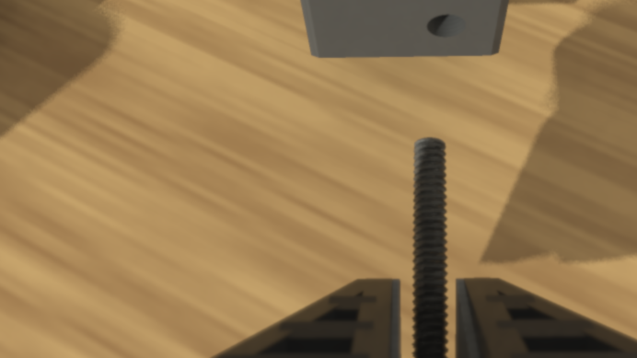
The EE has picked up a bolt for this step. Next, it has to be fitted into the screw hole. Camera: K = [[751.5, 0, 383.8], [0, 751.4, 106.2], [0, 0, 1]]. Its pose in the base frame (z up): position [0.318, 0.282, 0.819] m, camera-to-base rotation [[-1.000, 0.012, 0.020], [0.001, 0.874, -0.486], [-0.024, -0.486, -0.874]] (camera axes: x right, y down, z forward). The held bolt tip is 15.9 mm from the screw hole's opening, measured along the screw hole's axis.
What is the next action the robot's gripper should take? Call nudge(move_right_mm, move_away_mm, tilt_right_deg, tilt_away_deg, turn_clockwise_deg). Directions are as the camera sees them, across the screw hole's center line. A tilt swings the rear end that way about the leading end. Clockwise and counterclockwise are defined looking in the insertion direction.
nudge(2.7, -1.9, 2, 0, 0)
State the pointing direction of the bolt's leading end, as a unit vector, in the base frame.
[-0.03, -1.00, 0.01]
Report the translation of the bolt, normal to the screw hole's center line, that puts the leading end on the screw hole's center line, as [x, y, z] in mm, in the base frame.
[-2.6, 0.0, 2.0]
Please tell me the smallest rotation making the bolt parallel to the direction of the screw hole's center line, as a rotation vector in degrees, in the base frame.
[1, 0, 2]
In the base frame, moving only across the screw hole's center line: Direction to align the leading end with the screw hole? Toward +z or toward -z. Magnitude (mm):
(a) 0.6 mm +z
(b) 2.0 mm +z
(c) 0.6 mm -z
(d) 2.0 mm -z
b
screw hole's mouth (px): [446, 26]
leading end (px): [429, 143]
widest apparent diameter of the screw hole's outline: 39 px
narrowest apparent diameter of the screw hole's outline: 22 px
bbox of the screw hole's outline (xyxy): [426, 14, 466, 37]
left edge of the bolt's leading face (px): [413, 143]
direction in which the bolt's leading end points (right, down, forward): [0.03, -0.88, 0.48]
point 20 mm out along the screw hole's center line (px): [453, 166]
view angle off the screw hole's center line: 55°
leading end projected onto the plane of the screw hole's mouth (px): [426, 35]
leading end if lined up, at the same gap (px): [451, 135]
